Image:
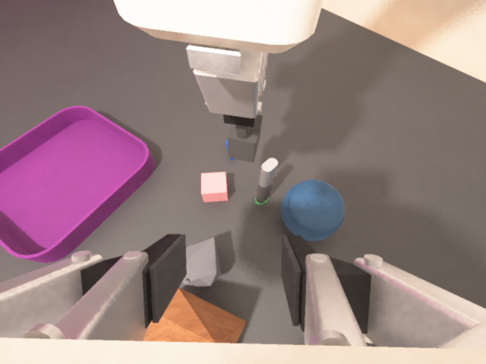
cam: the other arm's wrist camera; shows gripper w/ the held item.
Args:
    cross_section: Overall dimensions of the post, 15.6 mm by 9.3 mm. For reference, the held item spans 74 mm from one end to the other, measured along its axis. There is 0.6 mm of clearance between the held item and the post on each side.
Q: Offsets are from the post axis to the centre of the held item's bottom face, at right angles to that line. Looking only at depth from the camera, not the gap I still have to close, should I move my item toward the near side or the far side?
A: Toward the near side.
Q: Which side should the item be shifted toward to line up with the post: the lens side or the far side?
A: the lens side
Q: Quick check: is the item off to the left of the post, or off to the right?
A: It's off to the left.
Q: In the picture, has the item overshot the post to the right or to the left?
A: It has overshot to the left.
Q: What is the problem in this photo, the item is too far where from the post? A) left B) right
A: A
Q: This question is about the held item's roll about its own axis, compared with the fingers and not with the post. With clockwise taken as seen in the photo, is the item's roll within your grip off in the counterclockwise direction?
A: No
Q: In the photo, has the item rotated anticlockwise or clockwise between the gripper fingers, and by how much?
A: It has rotated 4° clockwise between the fingers.
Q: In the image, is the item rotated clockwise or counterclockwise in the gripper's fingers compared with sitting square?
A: clockwise
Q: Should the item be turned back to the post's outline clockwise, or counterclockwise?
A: clockwise
